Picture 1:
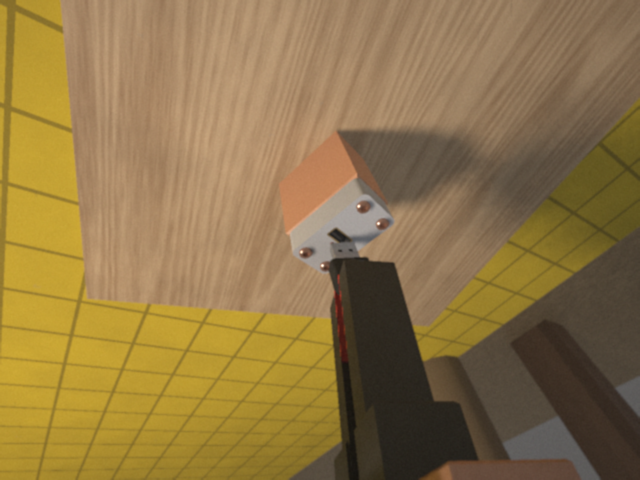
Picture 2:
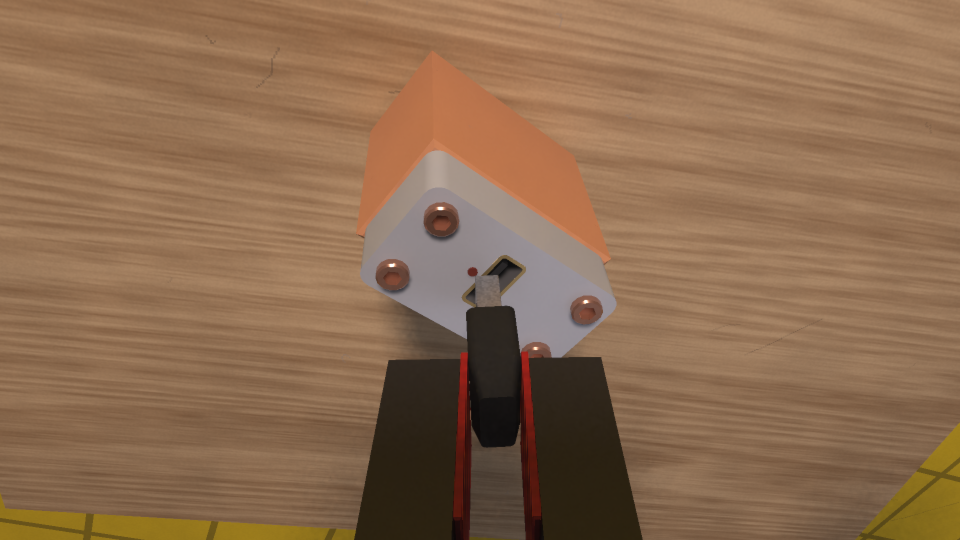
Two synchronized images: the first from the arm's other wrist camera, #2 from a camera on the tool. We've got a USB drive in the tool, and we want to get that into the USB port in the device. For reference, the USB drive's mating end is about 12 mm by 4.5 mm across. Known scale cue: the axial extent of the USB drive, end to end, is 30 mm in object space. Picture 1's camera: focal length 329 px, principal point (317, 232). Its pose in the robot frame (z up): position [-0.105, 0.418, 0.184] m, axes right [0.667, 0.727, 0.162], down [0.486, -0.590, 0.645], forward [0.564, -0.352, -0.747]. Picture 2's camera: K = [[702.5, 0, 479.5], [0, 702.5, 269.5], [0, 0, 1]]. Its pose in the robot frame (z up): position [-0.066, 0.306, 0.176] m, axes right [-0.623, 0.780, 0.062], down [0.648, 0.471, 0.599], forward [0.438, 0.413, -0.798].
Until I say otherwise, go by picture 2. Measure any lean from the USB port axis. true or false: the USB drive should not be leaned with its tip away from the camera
false

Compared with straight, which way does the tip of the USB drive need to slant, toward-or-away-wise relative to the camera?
Away from the camera

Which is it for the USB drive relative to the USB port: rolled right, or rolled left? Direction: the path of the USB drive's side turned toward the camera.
Left

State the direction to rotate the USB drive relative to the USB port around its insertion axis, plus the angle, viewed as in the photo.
clockwise, 40°

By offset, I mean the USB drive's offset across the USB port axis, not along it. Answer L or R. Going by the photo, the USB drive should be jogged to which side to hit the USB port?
R

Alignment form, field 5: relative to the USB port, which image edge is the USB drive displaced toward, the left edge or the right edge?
Left edge
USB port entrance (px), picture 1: (340, 237)
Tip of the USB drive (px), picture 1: (341, 245)
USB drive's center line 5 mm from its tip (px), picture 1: (344, 252)
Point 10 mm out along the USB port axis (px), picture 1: (344, 251)
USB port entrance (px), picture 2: (493, 283)
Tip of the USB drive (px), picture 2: (487, 298)
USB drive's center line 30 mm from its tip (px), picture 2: (497, 420)
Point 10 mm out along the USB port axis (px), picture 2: (497, 316)
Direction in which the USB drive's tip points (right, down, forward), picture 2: [-0.05, -0.63, 0.78]
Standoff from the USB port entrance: 4 mm
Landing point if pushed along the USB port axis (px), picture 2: (485, 284)
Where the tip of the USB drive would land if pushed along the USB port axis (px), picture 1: (339, 239)
